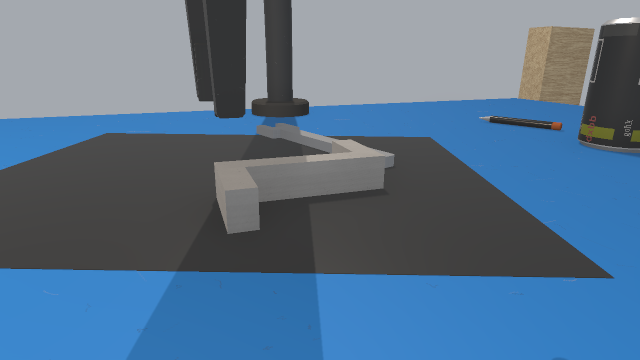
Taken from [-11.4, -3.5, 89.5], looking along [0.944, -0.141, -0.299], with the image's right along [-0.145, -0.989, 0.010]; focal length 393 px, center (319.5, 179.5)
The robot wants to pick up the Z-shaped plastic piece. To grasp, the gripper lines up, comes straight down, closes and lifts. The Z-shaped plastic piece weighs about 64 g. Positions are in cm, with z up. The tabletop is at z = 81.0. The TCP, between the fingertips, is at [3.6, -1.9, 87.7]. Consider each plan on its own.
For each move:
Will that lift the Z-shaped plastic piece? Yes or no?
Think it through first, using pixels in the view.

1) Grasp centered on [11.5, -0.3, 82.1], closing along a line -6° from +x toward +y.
Open fingertips: [217, 175] and [200, 198]
Their height above the table: 1.1 cm
Way in: clear.
The fingers overlap it by 1.2 cm from their tips.
They only catch its edge, so the first finger pushes it aside.
Answer: No

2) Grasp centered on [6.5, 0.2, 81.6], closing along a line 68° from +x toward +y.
Open fingertips: [148, 224] and [231, 233]
Their height above the table: 0.6 cm
Way in: clear.
Between the pads: nothing. They close 0.7 cm to the side of it.
Answer: No

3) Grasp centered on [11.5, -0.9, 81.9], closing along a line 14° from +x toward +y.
Open fingertips: [215, 179] and [227, 201]
Their height above the table: 0.9 cm
Way in: a finger hits the Z-shaped plastic piece at [233, 177].
Answer: No

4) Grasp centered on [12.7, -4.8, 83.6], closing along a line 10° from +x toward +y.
Open fingertips: [277, 148] and [293, 164]
Their height above the table: 2.6 cm
Way in: clear.
Between the pads: nothing. They close 0.3 cm short of it.
Answer: No

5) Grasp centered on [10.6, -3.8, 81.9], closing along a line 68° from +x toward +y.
Open fingertips: [235, 189] and [306, 195]
Their height above the table: 0.9 cm
Way in: a finger hits the Z-shaped plastic piece at [229, 169].
Answer: No
